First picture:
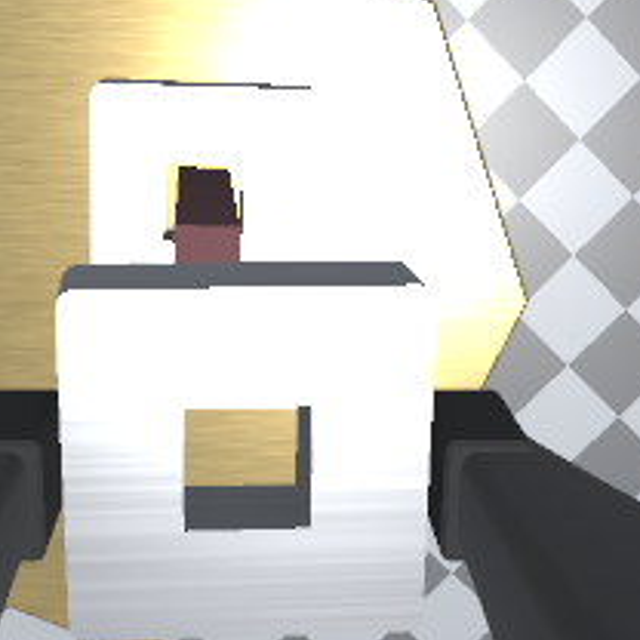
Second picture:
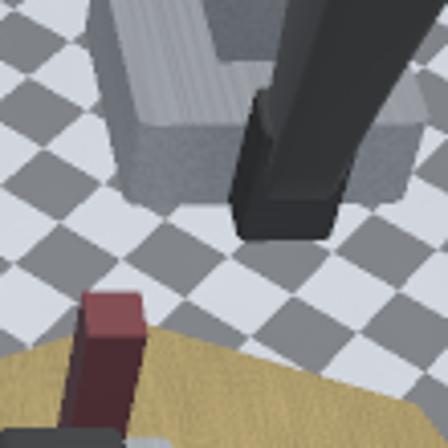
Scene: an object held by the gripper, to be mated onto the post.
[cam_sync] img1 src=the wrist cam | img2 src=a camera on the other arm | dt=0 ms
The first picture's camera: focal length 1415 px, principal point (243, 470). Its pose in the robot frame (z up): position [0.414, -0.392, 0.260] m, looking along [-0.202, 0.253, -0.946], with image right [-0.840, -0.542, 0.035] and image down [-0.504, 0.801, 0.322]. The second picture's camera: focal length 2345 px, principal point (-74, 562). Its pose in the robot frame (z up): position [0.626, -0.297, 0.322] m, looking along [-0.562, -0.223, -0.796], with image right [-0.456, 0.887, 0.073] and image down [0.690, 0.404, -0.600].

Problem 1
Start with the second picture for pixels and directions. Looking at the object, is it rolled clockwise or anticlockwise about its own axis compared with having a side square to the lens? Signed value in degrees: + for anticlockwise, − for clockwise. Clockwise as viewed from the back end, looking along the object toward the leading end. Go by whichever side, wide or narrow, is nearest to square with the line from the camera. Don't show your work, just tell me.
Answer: +19
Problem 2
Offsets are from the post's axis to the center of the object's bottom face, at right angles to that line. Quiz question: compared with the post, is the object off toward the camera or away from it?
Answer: Away from it
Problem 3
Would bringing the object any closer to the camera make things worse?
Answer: No
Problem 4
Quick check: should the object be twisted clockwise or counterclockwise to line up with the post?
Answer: clockwise
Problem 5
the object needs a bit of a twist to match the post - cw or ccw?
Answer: cw
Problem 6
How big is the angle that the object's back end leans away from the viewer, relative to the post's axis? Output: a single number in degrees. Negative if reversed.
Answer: +2
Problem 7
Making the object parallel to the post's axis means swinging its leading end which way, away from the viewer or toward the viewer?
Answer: Away
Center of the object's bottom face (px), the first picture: (237, 429)
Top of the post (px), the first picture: (207, 258)
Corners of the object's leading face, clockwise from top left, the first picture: (60, 264), (411, 259), (398, 580), (73, 590)
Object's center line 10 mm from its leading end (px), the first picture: (244, 458)
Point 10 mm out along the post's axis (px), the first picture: (207, 273)
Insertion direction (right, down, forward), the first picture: [-0.03, -0.32, 0.95]
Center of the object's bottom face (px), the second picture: (240, 111)
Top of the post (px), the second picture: (114, 312)
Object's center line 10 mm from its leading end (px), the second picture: (253, 52)
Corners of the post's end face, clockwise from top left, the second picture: (81, 290), (140, 291), (148, 335), (88, 335)
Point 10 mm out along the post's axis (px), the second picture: (124, 265)
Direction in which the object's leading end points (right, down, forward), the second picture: [-0.07, 0.63, 0.77]
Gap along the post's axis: 36.5 mm
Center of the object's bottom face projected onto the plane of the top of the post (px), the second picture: (195, 296)
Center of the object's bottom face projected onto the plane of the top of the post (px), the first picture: (229, 351)
